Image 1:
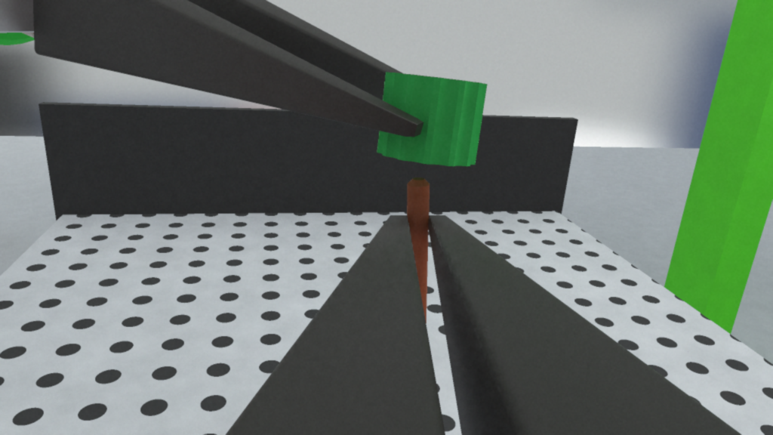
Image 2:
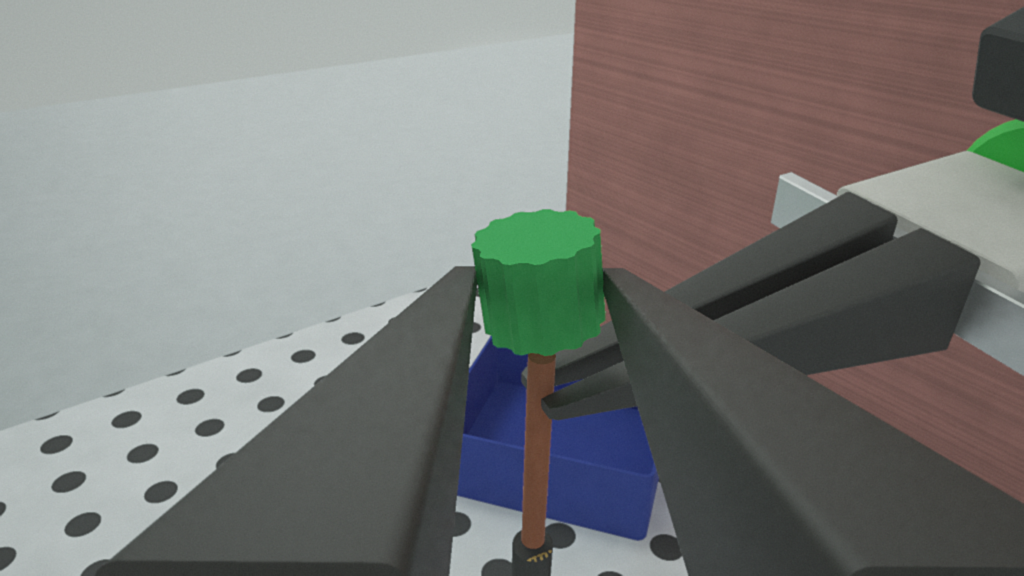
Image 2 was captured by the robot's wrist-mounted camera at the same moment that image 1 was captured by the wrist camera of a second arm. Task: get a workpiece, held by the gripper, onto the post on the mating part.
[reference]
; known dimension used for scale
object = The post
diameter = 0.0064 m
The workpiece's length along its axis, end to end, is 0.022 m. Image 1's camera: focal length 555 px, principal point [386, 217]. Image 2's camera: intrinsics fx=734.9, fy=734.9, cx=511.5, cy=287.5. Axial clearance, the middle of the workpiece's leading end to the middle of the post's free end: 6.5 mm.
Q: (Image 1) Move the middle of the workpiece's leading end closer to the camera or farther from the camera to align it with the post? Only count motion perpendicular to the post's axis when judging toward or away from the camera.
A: Farther
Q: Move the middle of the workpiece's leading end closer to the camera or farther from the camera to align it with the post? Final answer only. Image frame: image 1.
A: Farther
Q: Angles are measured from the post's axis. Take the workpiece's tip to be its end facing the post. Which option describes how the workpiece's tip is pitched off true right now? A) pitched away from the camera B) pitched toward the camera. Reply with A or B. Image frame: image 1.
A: B
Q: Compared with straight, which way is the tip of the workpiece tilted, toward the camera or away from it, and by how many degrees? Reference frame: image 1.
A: Toward the camera, 5°
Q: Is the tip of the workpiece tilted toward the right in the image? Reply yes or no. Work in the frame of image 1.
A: no
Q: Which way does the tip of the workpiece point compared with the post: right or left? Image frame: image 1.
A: Left
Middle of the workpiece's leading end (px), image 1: [425, 157]
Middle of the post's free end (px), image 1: [418, 178]
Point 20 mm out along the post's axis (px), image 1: [419, 107]
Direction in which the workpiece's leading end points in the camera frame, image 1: [-0.11, 0.97, 0.23]
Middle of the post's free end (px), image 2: [542, 350]
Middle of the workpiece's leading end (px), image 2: [544, 321]
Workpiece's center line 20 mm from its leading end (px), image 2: [535, 241]
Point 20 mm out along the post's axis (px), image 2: [545, 275]
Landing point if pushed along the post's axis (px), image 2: [543, 344]
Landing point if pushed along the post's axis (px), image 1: [425, 179]
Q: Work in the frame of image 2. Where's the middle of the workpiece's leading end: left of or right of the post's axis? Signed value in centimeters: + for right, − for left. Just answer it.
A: 0.02
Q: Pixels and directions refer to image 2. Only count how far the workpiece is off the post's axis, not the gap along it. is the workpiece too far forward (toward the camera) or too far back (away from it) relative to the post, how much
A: too far back, 2.3 mm
